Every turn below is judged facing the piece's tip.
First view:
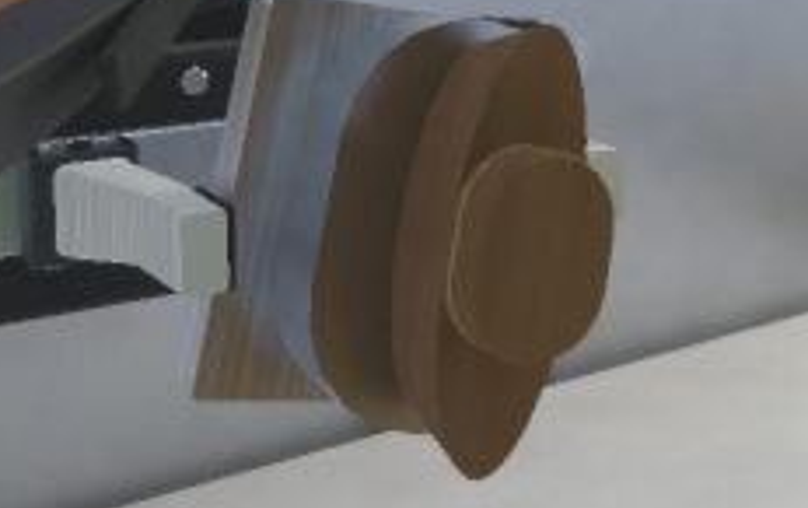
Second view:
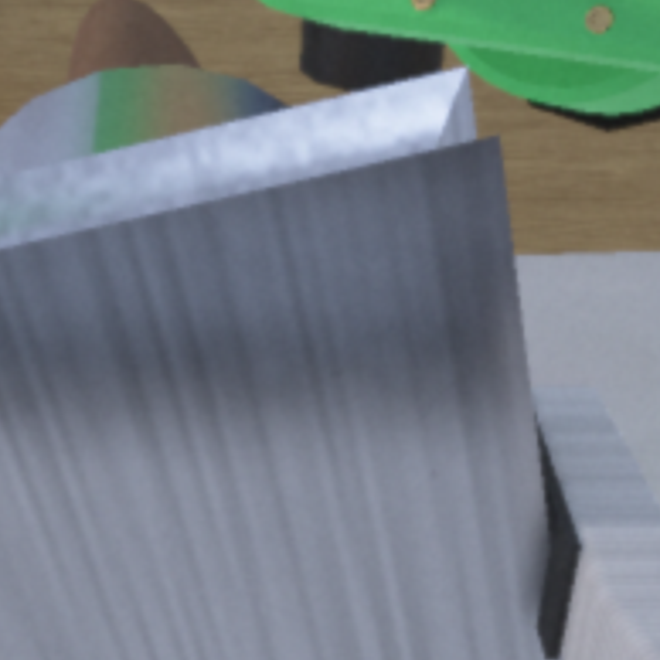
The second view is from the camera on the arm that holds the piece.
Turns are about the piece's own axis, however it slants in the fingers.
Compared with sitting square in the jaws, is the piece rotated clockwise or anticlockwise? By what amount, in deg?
clockwise, 14 degrees
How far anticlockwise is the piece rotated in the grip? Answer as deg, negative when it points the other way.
-14
